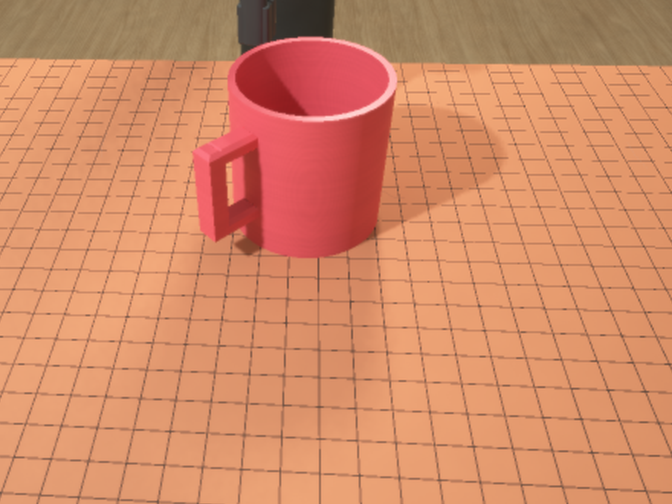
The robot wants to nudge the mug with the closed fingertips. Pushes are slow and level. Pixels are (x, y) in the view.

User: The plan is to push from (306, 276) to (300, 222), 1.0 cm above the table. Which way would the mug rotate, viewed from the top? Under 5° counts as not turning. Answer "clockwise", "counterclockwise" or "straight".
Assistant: straight
